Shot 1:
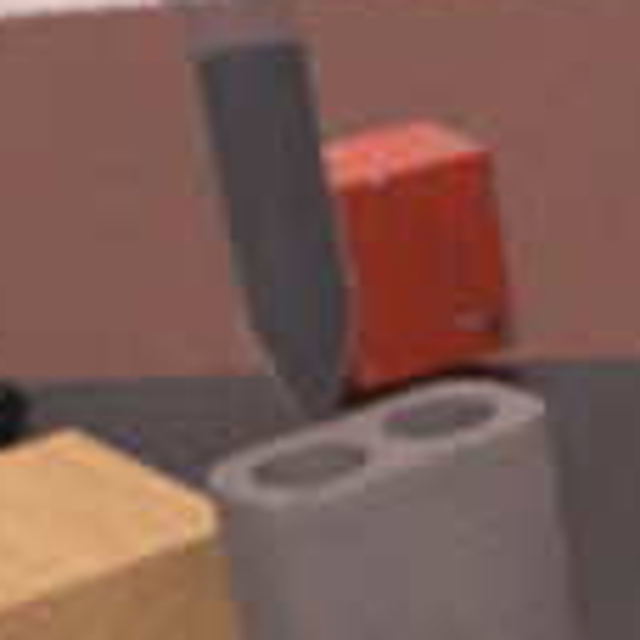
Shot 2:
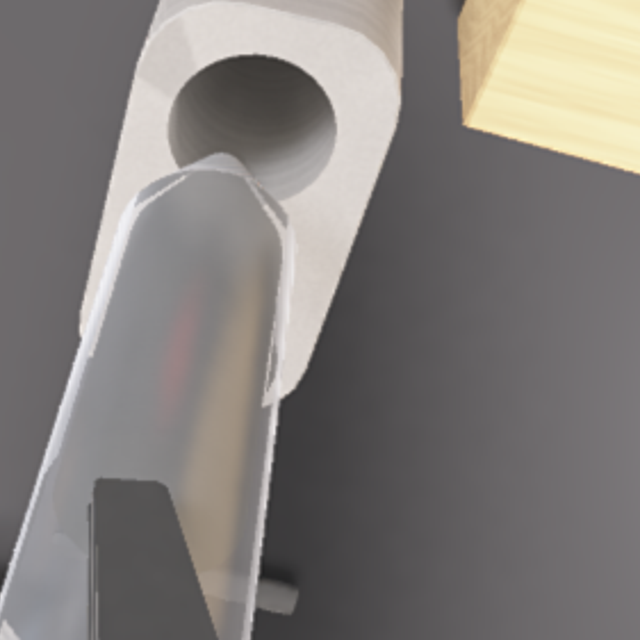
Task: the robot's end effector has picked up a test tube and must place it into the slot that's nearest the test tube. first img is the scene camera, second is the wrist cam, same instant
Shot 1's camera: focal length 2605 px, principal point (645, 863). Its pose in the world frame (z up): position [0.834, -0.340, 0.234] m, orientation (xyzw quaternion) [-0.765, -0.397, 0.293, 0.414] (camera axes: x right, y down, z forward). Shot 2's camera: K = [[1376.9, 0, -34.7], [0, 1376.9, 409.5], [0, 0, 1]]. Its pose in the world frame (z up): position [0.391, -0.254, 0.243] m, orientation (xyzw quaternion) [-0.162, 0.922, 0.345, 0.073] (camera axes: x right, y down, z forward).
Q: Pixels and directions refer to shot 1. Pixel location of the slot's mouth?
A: (310, 465)
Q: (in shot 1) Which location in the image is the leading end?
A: (319, 422)
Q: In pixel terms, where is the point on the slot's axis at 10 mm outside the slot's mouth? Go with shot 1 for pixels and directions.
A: (301, 417)
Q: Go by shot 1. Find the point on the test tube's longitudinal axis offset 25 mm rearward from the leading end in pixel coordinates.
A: (296, 298)
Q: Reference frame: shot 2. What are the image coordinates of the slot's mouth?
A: (250, 132)
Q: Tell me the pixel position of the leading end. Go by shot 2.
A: (221, 171)
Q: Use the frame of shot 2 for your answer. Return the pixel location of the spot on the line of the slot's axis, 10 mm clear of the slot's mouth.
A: (244, 165)
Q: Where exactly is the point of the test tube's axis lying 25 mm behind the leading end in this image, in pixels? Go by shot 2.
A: (200, 266)
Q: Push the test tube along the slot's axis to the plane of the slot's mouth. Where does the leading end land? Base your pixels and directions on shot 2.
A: (228, 142)
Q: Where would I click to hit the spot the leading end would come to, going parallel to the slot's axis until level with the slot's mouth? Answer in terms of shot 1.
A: (327, 464)
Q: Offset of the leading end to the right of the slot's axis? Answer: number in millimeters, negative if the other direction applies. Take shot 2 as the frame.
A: -2.8
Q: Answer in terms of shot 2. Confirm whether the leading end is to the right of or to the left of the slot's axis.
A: left
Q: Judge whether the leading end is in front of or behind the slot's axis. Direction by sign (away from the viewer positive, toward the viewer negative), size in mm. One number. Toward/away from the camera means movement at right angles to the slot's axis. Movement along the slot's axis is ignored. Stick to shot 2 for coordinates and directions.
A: 2.2
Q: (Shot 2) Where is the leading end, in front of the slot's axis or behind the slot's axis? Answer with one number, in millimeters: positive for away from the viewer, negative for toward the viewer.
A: 2.2
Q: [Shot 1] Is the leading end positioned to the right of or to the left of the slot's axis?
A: right
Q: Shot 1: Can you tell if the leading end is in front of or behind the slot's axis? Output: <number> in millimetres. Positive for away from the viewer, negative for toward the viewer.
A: -1.2
